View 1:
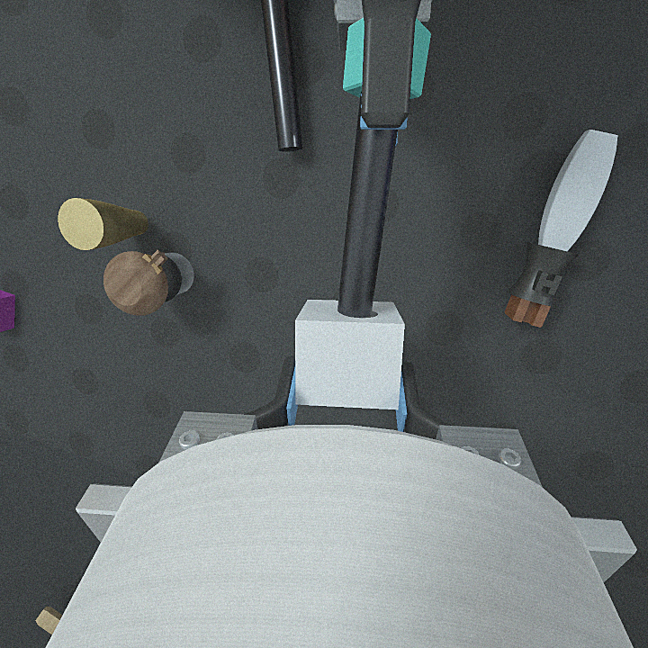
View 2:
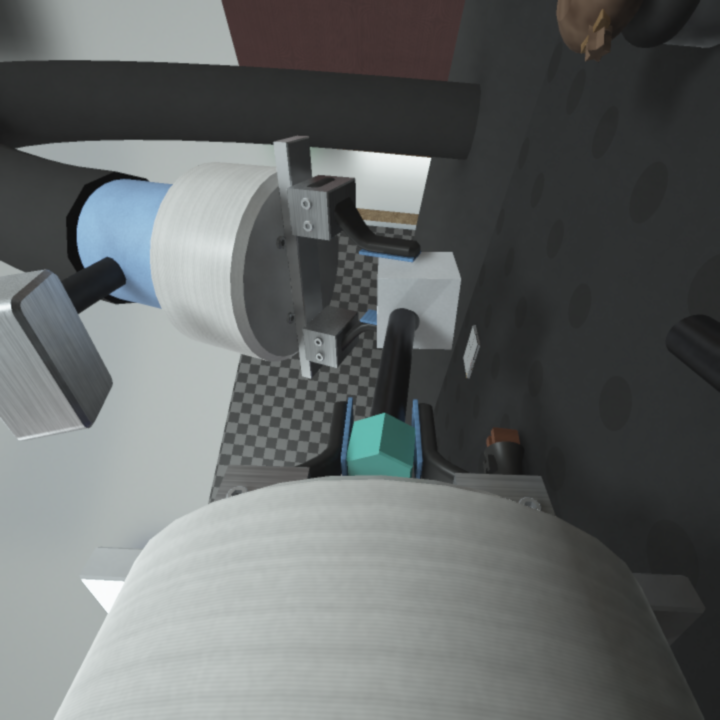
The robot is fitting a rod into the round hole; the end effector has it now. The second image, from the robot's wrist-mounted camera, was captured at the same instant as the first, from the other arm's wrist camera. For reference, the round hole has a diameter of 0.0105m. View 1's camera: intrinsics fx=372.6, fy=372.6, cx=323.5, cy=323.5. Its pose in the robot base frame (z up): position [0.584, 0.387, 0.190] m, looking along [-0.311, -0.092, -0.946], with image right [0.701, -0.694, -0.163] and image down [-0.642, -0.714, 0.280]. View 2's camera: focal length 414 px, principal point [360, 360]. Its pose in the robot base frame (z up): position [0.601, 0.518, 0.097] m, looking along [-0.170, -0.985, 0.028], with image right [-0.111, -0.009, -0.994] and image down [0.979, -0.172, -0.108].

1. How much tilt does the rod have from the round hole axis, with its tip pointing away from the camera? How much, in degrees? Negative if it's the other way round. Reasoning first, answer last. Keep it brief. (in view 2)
If it were straight, the rod would be seen about 30° from end-on
It's seen about 35° from end-on
Its rear end leans 35 - 30 = 5° further from the camera, so its tip points nearer to the camera
Answer: -5

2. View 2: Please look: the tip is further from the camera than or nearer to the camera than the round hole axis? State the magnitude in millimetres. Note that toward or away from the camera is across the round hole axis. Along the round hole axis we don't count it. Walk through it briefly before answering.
View 2: tip at [402, 319], round hole at [405, 322]
View 1: tip at [354, 311], round hole at [359, 313]
Let g be the gap along the axis, d the offset away from view 2's camera, and s the offset to the right in view 2
s ≈ -1.0 mm
In view 2 it looks -1.0 mm out along the axis: 0.51 g + 0.86 d + 0.01 s = -1.0
In view 1 it looks 0.5 mm out along the axis: 0.97 g + 0.03 d + 0.23 s = 0.5
Solving: g = 0.8 mm, d = -1.6 mm
Answer: nearer, 1.6 mm
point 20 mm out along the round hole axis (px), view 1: [362, 242]
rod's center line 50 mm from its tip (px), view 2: [386, 424]
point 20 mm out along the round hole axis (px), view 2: [407, 353]
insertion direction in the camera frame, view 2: [0.06, -0.58, 0.81]
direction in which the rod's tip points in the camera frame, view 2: [0.16, -0.64, 0.75]
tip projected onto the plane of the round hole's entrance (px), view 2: [402, 318]
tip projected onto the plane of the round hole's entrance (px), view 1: [354, 314]

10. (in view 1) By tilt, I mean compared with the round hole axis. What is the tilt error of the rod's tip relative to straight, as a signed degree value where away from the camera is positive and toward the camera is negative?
+6°

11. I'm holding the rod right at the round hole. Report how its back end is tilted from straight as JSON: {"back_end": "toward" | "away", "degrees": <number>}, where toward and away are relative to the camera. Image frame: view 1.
{"back_end": "toward", "degrees": 6}

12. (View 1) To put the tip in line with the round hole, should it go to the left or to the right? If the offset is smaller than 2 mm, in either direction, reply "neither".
neither

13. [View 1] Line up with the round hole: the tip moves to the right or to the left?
right
